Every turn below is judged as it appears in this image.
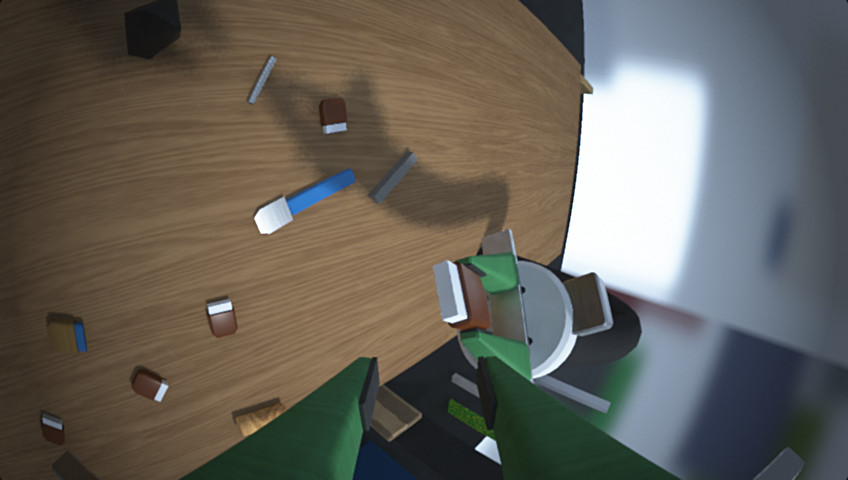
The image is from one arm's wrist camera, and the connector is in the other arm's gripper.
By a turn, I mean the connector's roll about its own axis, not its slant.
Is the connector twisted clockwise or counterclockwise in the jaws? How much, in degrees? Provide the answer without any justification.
Counterclockwise, 7°
